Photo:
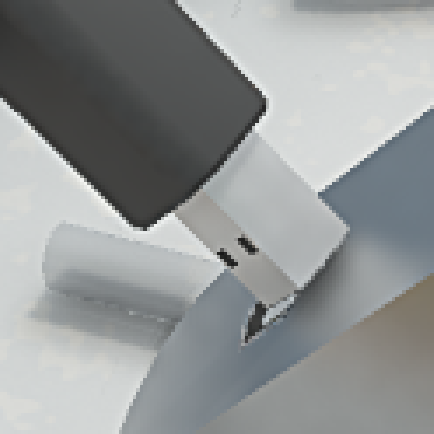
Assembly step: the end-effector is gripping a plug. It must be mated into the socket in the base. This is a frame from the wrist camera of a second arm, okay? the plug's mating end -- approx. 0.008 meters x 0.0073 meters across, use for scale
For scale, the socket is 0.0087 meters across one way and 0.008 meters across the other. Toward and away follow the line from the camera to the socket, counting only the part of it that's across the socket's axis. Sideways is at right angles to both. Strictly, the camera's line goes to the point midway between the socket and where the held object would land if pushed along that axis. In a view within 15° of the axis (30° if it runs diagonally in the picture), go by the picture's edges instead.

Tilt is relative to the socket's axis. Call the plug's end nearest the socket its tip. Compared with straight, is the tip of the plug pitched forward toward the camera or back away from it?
The tip is pitched forward toward the camera.
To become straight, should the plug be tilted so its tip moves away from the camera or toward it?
It should be tilted so its tip moves away from the camera.
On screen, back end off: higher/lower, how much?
Higher, 6.0°
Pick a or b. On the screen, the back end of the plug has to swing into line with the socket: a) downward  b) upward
a
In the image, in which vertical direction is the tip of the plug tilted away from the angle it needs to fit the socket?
Down
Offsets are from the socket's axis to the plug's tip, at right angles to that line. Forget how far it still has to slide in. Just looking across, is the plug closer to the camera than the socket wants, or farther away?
closer
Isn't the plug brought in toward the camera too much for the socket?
Yes
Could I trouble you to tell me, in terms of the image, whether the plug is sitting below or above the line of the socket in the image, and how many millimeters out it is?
Above, 3.4 mm
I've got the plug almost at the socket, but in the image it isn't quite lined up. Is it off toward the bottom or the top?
top
